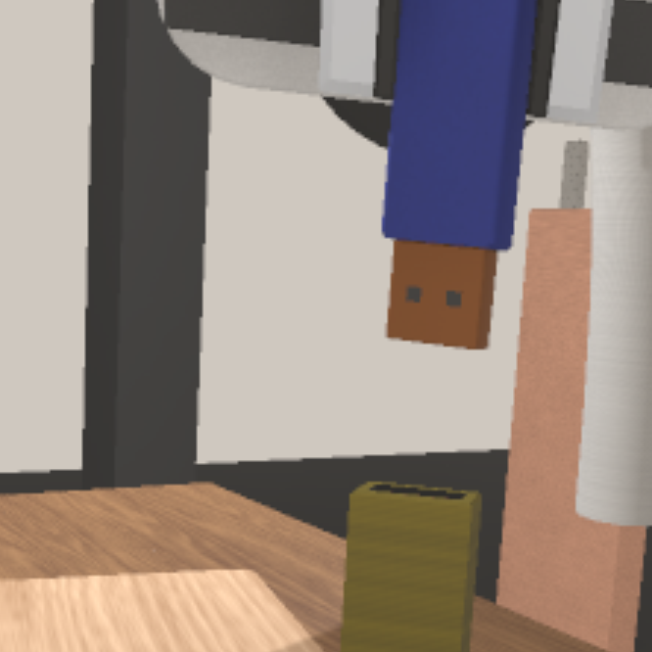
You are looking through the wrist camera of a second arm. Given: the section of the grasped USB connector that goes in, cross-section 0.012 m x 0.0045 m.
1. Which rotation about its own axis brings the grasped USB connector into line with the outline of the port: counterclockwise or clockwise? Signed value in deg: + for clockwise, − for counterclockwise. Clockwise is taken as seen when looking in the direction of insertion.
-13
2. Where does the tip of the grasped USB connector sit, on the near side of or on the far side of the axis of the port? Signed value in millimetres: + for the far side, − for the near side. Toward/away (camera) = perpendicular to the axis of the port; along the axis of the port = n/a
-7.6
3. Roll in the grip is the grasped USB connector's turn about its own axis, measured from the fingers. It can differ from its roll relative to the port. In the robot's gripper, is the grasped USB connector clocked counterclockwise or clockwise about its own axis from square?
clockwise
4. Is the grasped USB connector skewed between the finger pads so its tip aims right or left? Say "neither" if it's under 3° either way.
neither
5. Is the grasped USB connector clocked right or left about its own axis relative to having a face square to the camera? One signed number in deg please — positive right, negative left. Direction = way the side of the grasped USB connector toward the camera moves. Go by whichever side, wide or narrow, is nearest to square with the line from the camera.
-24
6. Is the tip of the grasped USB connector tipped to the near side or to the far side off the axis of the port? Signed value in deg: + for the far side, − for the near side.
1
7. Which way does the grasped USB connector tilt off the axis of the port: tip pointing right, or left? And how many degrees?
1° left
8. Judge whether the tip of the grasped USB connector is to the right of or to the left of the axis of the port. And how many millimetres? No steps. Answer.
1.0 mm right
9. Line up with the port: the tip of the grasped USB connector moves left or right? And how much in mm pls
1.0 mm left
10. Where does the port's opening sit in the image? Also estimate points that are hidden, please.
(417, 491)
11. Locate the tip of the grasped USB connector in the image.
(436, 343)
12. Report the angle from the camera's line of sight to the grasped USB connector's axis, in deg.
86
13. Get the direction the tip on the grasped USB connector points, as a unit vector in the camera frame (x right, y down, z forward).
[-0.11, 0.98, 0.15]
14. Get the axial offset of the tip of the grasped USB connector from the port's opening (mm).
20.1
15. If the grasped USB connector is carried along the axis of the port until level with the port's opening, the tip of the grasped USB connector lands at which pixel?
(425, 504)
